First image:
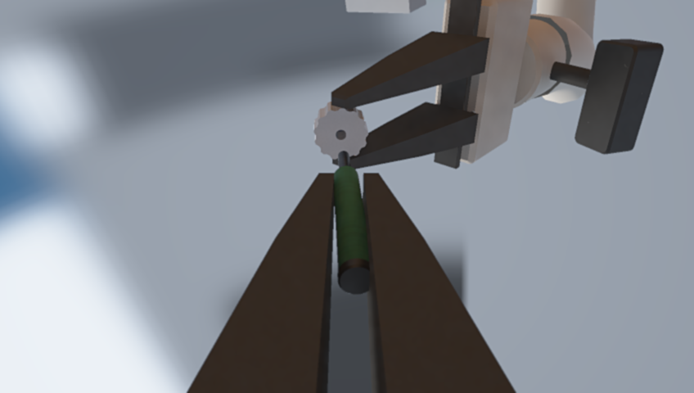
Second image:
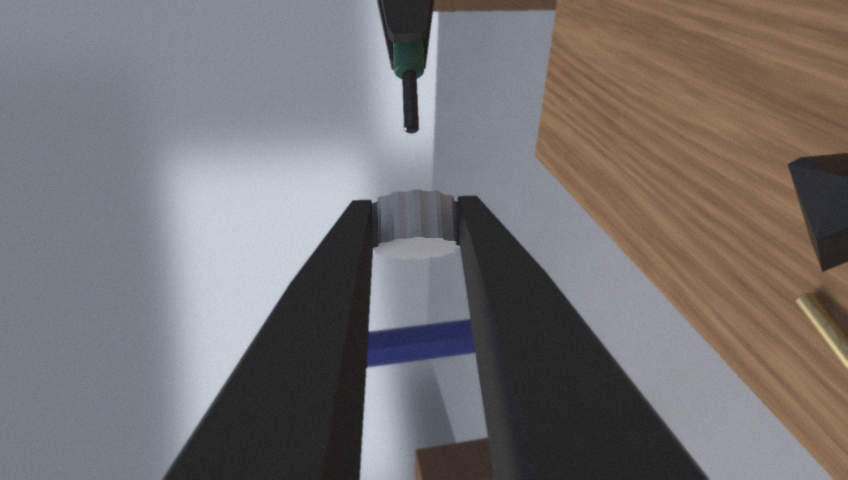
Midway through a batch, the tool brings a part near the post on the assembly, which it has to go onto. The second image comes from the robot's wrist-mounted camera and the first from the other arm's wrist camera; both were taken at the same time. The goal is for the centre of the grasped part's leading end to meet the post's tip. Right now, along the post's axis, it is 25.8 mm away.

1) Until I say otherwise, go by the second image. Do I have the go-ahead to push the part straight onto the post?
Yes. It's lined up and straight, so guide it straight on.
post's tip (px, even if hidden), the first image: (343, 155)
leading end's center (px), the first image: (341, 134)
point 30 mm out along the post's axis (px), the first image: (340, 131)
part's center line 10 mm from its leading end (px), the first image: (340, 128)
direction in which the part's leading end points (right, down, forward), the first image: [0.05, 0.48, -0.88]
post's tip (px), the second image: (411, 131)
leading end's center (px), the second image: (414, 204)
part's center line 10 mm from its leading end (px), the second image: (415, 235)
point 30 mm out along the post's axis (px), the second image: (415, 217)
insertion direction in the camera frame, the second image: [-0.04, -0.96, 0.27]
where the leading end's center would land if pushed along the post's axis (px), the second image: (411, 131)
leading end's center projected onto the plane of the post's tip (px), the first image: (343, 155)
